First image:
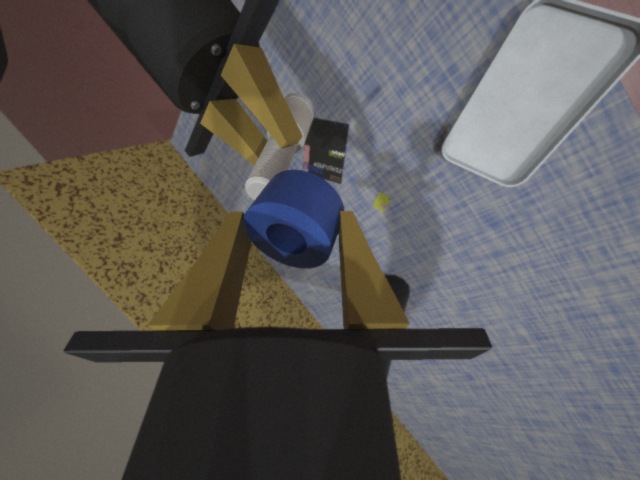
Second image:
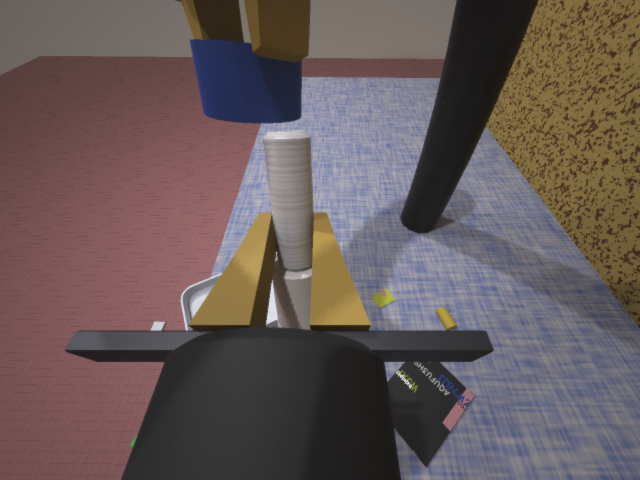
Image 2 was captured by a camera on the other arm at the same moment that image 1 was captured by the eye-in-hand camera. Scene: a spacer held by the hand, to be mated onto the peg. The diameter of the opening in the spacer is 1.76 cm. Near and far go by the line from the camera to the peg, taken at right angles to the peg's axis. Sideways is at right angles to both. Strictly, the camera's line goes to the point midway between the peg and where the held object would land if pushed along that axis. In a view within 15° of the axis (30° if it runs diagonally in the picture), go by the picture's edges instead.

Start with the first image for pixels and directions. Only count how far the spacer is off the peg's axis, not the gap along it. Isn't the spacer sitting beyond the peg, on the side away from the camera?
No
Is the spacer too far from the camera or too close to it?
Too close to the camera, by 8 mm.
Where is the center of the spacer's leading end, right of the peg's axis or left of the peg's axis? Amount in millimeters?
right, 21 mm
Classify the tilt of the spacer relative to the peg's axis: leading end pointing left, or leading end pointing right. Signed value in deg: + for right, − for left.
10
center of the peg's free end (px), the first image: [260, 193]
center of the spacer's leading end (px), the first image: [304, 205]
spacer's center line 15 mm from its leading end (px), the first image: [292, 228]
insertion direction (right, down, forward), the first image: [0.12, -0.77, 0.63]
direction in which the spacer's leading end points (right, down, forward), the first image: [0.29, -0.72, 0.63]
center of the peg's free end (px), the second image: [286, 131]
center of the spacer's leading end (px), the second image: [254, 114]
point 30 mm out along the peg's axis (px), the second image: [277, 21]
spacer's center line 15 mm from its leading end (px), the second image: [250, 69]
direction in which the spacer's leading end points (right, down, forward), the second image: [-0.07, 0.82, 0.57]
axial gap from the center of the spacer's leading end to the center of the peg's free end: 6 mm
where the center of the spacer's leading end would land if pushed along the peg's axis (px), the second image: [256, 130]
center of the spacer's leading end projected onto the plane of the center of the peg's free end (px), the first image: [306, 197]
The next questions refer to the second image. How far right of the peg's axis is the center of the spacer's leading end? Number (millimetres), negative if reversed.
-11
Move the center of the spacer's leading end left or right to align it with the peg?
right
